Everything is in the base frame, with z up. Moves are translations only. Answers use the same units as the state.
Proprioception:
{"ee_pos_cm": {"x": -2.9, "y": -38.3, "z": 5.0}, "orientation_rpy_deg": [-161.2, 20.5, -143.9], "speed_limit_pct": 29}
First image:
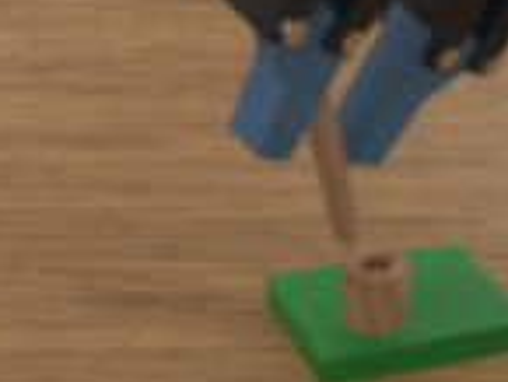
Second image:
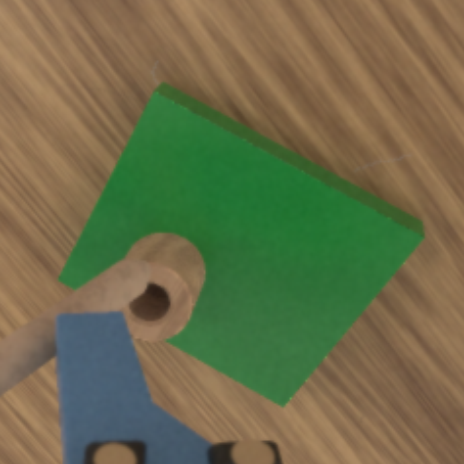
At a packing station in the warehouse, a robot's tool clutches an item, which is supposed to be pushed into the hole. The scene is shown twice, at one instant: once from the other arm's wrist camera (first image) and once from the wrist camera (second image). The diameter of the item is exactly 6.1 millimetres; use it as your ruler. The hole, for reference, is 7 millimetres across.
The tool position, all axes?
{"x": -2.9, "y": -38.3, "z": 5.0}

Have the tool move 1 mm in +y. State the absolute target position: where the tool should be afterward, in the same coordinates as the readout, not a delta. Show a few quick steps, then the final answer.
Now at {"x": -2.9, "y": -38.3, "z": 5.0}
Move by {"x": 0.0, "y": 0.1, "z": 0.0}
x: -2.9 + 0.0 = -2.9
y: -38.3 + 0.1 = -38.2
z: 5.0 + 0.0 = 5.0
Final answer: {"x": -2.9, "y": -38.2, "z": 5.0}
